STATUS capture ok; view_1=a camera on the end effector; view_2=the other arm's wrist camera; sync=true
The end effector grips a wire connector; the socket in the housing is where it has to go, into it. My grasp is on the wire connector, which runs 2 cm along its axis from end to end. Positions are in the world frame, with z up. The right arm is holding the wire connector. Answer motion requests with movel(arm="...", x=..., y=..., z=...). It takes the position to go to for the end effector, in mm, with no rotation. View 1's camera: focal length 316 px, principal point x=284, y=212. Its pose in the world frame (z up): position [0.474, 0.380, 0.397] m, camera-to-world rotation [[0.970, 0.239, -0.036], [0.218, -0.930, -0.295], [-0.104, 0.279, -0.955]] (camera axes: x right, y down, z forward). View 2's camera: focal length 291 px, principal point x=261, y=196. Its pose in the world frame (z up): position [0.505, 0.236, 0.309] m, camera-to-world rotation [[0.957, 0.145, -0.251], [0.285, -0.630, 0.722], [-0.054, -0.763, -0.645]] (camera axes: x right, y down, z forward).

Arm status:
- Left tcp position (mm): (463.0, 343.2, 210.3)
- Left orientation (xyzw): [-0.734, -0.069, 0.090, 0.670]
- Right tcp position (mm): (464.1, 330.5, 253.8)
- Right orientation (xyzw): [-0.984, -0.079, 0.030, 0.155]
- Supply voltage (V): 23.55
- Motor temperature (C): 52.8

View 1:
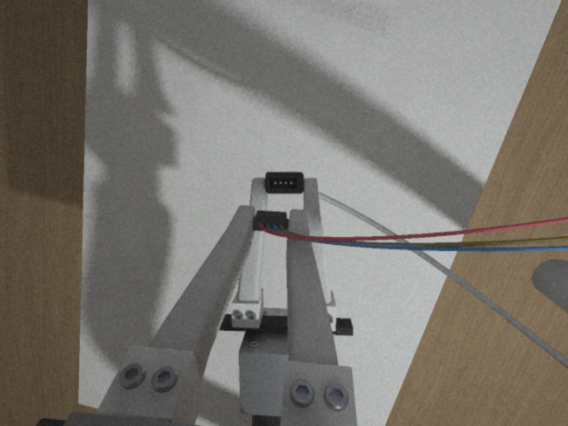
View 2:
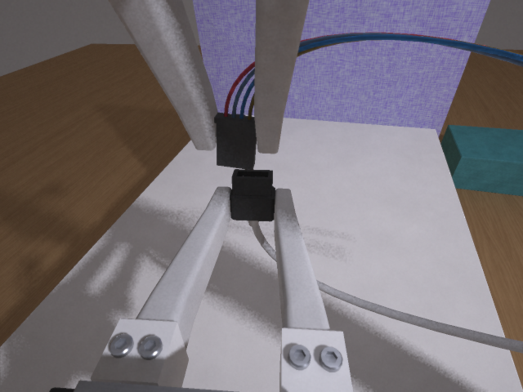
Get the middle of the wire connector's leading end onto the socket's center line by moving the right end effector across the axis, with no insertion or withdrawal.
movel(arm="right", x=465.3, y=347.8, z=250.7)
